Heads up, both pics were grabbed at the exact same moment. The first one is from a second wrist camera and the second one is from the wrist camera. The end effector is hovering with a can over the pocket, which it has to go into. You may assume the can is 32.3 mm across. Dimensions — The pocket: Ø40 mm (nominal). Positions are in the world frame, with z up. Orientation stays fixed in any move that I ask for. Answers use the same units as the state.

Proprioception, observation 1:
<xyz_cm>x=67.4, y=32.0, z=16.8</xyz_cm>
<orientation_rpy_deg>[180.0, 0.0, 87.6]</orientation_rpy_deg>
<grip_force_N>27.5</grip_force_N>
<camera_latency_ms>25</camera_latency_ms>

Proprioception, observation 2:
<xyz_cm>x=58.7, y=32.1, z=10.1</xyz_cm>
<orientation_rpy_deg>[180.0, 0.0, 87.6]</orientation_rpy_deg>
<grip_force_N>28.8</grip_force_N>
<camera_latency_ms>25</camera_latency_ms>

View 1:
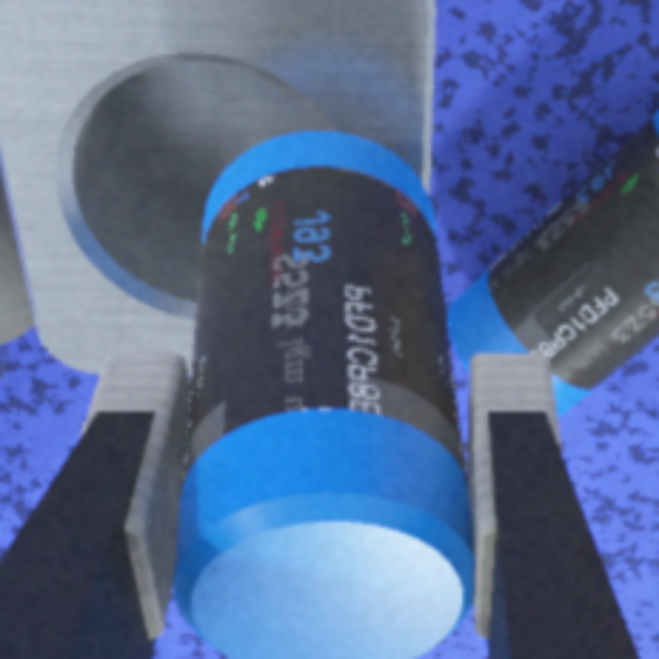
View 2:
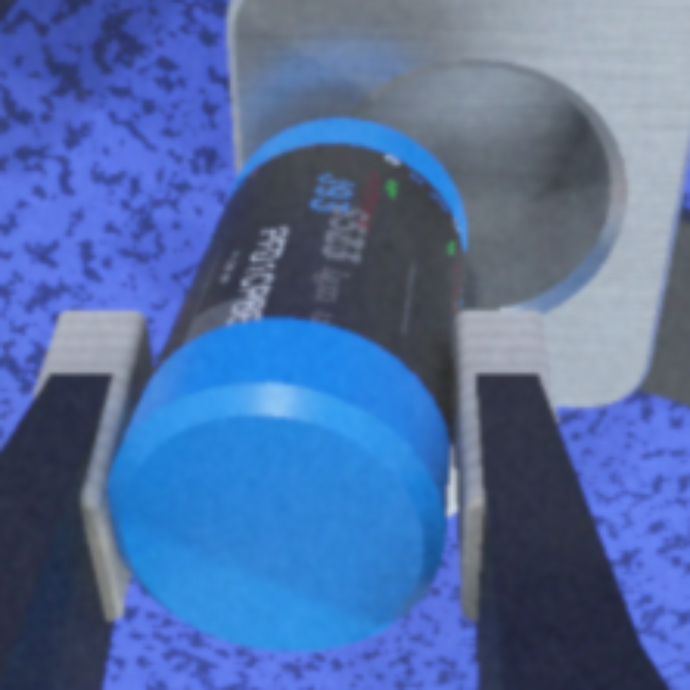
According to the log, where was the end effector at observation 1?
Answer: x=67.4, y=32.0, z=16.8
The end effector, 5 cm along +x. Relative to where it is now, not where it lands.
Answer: x=5.0, y=0.0, z=0.0
